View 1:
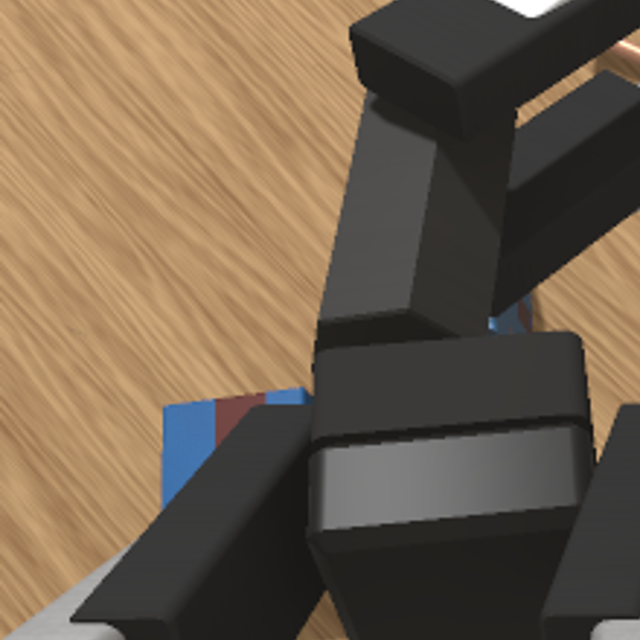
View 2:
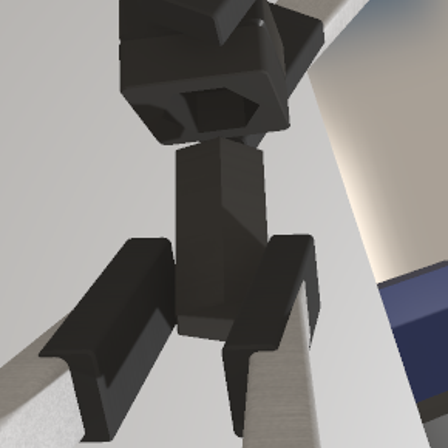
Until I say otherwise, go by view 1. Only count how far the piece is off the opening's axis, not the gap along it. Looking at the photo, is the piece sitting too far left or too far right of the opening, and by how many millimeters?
Too far left, 7.5 mm

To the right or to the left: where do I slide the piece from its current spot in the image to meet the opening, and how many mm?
To the right, 7.5 mm

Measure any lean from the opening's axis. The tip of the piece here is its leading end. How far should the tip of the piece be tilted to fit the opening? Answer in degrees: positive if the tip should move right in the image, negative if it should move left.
+8°

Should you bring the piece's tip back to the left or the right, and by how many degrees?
The right, 8°

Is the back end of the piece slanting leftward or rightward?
It slants rightward.
